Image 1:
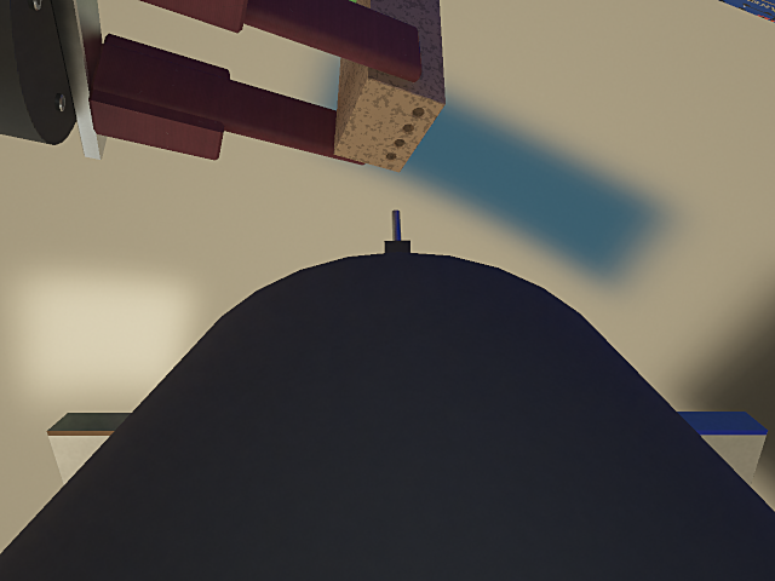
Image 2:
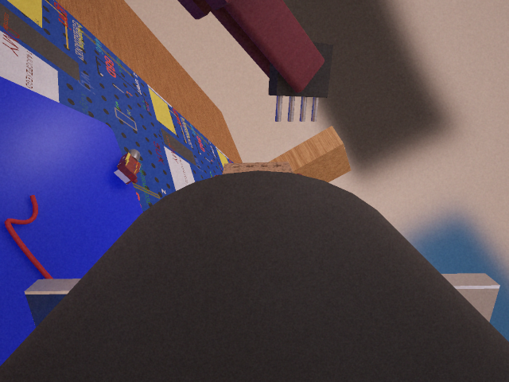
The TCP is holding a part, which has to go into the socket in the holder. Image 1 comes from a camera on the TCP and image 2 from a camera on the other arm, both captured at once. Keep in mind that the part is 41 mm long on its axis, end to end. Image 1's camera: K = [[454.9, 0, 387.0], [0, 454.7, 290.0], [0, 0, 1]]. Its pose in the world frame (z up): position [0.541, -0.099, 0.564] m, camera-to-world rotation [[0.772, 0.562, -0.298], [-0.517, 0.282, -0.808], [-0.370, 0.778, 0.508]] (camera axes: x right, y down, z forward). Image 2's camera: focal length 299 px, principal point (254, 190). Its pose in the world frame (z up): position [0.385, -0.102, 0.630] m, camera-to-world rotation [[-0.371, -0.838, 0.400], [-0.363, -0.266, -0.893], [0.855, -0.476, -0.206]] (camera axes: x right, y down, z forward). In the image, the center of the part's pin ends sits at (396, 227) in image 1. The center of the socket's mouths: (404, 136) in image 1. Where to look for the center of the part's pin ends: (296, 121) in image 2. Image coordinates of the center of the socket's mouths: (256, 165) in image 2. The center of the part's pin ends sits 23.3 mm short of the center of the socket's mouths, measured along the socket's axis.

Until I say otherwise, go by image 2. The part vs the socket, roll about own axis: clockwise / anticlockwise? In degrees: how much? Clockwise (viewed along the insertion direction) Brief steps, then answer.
Across its leading end, its midline runs from (275, 121) to (315, 121)
Matched to the socket, that would run from (272, 120) to (319, 122)
So it's rolled about 24° anticlockwise
Answer: anticlockwise, 24 deg
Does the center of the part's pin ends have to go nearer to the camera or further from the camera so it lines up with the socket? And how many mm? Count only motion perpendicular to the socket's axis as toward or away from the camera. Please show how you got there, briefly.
Image 2: leading end at (296, 121), socket at (256, 165)
Image 1: leading end at (396, 227), socket at (404, 136)
Let g be the gap along the axis, d the offset away from image 2's camera, and s the offset to the right in image 2
s ≈ 22.3 mm
In image 2 it looks 24.6 mm out along the axis: 0.95 g + 0.3 d - 0.02 s = 24.6
In image 1 it looks -3.4 mm across the axis (right is positive): 0.86 d - 0.51 s = -3.4
Solving: g = 23.4 mm, d = 9.3 mm
Answer: nearer, 9.3 mm
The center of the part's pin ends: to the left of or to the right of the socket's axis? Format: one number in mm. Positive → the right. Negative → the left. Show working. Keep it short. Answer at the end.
Leading end at (296, 121), socket at (256, 165)
Gap along the axis ≈ 23.3 mm
Pushed straight in, it lands at (294, 161)
Its miss has a component of 38.4 px to the right
Scale that way ≈ 1.72 px/mm
Offset = 38.4 / 1.72 = 22.3 mm
Answer: 22.3
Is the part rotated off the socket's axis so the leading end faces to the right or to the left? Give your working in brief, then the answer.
Leading end at (296, 121)
10 mm back along its center line: (297, 103)
If it were straight, that would be at (296, 103)
The difference has a component of 1.0 px to the right
At about 1.82 px/mm, that's 1.0 / 1.82 = 0.5 mm
Its back end leans asin(0.5 / 10) = 3° that way, so its leading end points to the left
Answer: left
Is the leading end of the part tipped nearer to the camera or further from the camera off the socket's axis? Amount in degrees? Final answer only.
nearer, 4 deg
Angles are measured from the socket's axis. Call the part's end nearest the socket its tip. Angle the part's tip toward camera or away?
away
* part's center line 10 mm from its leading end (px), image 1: (397, 250)
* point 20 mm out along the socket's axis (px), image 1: (404, 181)
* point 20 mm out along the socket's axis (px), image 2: (255, 130)
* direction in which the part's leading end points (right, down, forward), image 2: [-0.04, 0.95, 0.32]
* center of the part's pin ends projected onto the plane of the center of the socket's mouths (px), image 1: (396, 178)
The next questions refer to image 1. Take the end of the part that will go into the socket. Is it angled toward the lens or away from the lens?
Toward the lens
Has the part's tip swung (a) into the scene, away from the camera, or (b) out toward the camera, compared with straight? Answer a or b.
b
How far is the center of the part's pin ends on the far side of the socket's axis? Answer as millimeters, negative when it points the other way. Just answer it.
24.0
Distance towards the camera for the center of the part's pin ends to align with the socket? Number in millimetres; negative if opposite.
24.0
